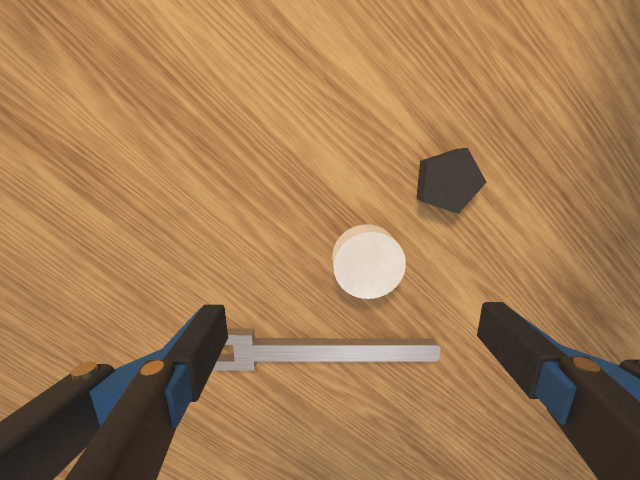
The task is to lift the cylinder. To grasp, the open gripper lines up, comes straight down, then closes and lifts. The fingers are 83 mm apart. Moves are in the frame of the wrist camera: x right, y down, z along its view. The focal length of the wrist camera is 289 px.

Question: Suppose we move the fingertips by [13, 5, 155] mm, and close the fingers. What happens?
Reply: A finger hits the cylinder on the way in.

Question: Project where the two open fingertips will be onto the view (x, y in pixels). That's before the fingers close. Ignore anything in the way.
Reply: [299, 276] and [395, 275]

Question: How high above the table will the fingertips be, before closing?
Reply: 13 mm

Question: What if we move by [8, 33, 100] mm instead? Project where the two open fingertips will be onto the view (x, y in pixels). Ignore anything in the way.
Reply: [286, 328] and [409, 327]

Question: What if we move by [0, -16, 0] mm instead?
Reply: [226, 272] and [478, 270]

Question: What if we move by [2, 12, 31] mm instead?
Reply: [254, 328] and [444, 327]

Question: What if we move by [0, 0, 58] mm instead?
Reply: [262, 290] and [418, 289]

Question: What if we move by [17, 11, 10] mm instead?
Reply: [283, 342] and [510, 340]

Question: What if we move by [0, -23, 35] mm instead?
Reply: [251, 249] and [435, 247]

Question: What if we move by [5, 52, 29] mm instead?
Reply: [260, 423] and [453, 421]
